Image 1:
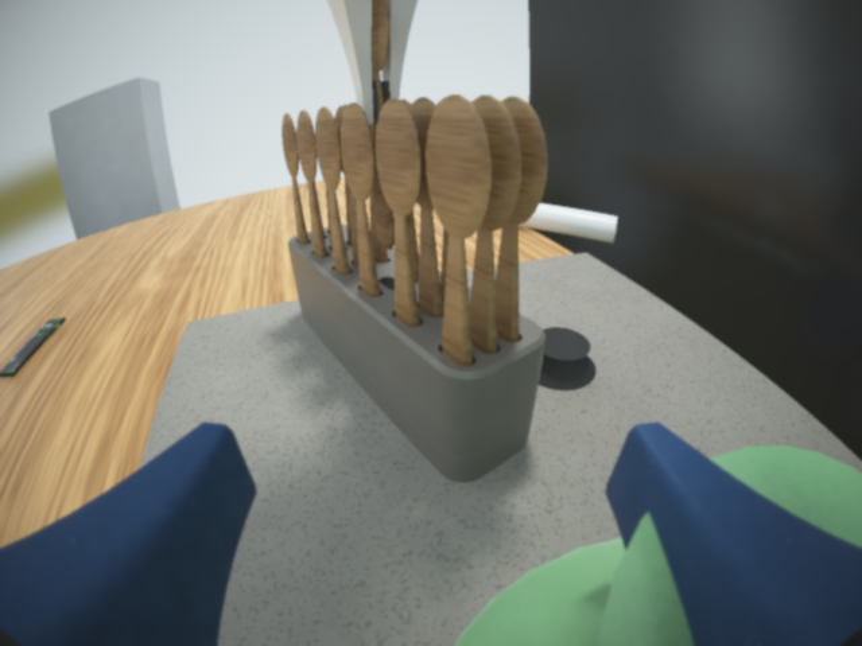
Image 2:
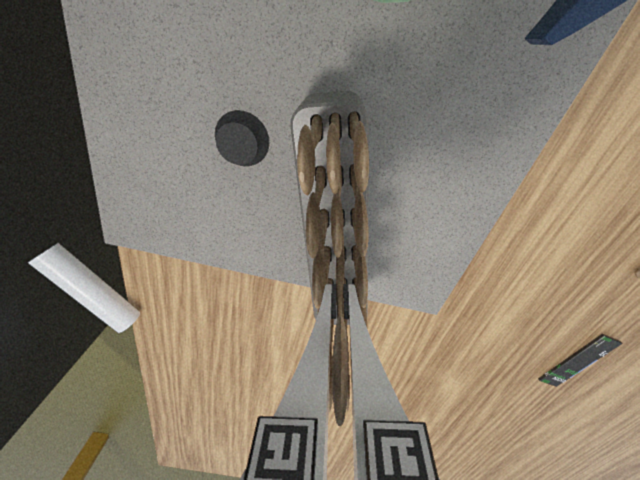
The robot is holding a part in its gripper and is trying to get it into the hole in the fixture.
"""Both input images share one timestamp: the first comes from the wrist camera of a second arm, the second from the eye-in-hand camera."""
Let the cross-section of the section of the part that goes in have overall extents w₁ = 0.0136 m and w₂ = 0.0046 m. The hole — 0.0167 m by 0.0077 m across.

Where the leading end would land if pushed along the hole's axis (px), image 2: (339, 219)
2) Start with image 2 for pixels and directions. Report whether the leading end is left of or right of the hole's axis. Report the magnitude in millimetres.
0.0 mm
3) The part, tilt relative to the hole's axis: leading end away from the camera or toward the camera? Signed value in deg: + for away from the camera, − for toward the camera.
0
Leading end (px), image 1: (387, 247)
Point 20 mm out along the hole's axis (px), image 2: (339, 232)
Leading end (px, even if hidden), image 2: (339, 232)
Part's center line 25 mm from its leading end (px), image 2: (339, 254)
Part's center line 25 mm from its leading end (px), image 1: (382, 193)
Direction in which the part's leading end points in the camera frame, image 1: [0.03, 0.85, 0.52]
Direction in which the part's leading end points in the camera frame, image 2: [0.05, -0.52, 0.85]
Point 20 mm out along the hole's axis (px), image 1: (387, 243)
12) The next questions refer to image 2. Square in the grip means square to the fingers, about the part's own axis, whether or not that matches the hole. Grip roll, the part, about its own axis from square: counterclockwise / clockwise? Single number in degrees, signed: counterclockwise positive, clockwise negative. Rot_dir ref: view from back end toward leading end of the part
-2
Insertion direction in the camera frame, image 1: [0.03, 0.85, 0.52]
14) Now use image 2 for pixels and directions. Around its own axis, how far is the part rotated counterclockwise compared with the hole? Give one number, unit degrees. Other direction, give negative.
-4
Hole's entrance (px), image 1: (391, 283)
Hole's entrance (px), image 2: (339, 218)
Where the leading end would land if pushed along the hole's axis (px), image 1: (390, 282)
